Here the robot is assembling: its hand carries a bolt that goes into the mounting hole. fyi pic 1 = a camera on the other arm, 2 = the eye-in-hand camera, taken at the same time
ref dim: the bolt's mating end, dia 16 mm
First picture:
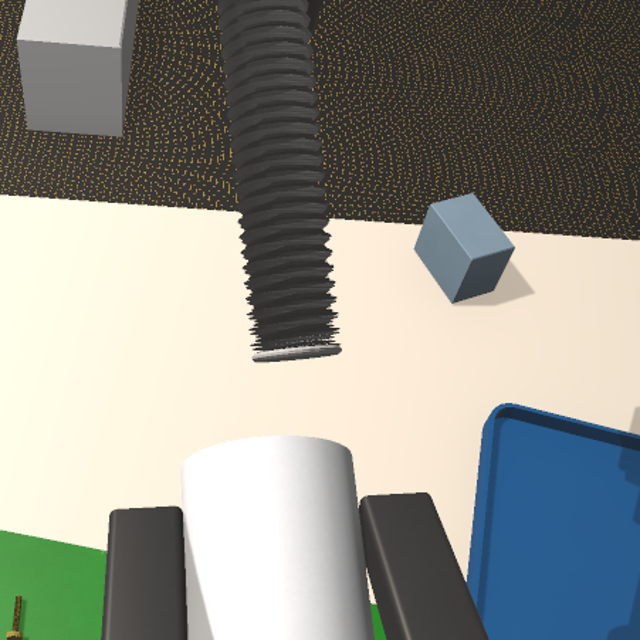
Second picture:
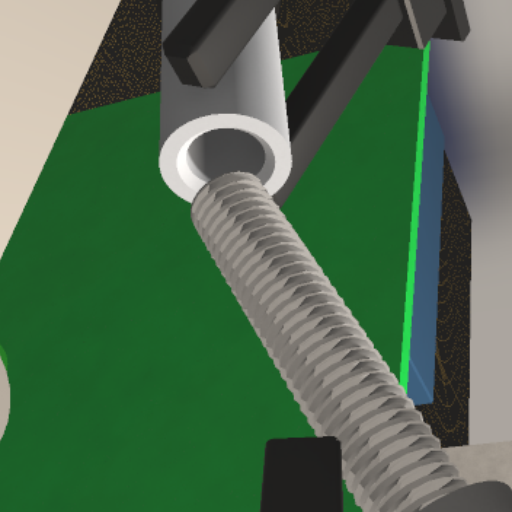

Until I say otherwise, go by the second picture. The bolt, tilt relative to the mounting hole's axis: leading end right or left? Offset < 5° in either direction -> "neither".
left

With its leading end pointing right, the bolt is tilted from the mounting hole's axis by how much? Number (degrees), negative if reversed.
-20

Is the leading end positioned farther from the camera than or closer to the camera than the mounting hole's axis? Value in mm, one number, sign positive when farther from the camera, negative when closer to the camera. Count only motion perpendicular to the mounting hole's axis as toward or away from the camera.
-6.9

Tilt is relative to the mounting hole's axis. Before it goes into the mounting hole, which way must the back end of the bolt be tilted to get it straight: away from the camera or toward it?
The back end must be tilted 5° away from the camera.

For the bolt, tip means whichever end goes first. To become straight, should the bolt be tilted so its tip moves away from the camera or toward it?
It should be tilted so its tip moves toward the camera.
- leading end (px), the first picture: [296, 357]
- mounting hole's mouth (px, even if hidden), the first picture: [266, 464]
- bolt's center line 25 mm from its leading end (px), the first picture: [282, 213]
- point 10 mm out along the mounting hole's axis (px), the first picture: [261, 408]
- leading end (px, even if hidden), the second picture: [226, 202]
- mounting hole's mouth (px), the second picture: [226, 164]
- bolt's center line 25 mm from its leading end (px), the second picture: [279, 285]
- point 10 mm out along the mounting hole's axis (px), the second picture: [227, 197]
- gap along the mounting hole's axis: 18.0 mm
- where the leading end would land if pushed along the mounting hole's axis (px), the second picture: [223, 140]
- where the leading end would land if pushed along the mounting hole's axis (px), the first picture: [307, 458]
